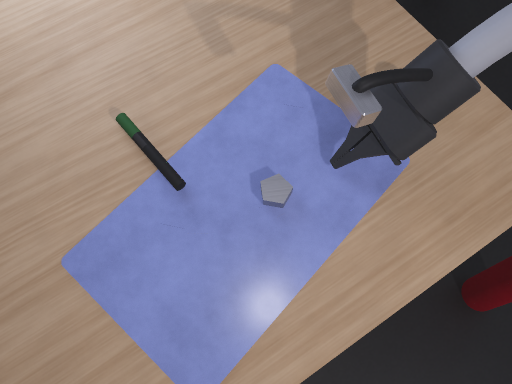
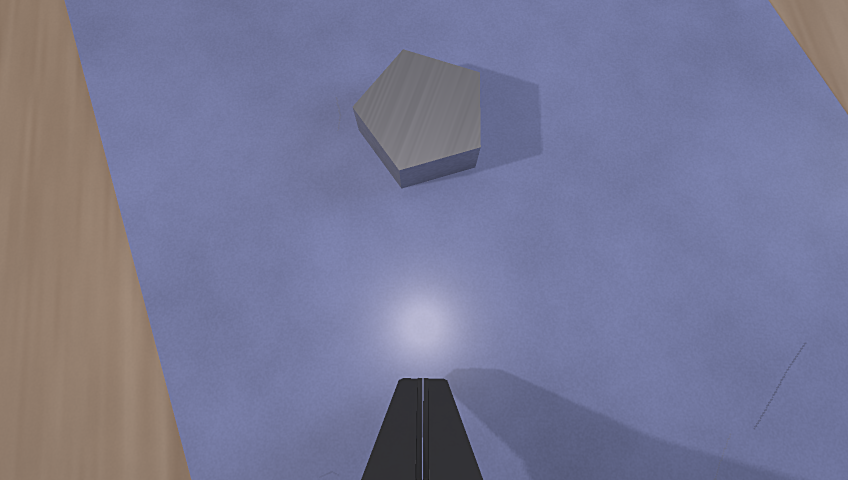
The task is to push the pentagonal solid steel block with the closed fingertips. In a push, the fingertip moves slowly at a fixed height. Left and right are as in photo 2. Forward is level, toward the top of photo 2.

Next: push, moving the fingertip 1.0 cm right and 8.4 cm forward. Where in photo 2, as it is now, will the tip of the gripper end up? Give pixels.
(454, 117)

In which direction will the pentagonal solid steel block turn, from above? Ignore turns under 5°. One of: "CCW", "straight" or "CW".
CCW
